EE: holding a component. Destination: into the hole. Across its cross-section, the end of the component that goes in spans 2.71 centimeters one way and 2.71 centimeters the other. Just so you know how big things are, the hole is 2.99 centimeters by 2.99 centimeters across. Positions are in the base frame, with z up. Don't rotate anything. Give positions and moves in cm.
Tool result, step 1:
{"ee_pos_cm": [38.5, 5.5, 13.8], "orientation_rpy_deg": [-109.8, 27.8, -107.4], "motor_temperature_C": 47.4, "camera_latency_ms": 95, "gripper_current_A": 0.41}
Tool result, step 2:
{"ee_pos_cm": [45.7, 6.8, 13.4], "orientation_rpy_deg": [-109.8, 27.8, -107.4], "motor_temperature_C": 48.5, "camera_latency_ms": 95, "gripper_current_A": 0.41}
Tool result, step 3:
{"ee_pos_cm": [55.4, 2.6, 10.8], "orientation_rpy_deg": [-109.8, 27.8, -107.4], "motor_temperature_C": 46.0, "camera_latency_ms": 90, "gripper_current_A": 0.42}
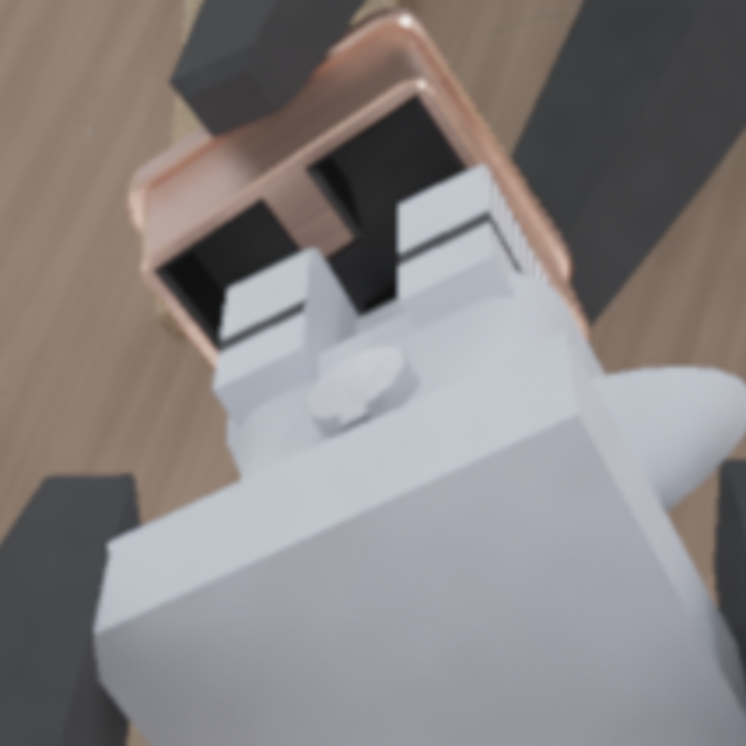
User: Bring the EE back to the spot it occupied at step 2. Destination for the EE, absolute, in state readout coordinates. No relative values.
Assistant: [45.7, 6.8, 13.4]
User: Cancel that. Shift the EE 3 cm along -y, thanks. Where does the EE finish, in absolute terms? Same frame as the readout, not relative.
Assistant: [55.4, -0.4, 10.8]
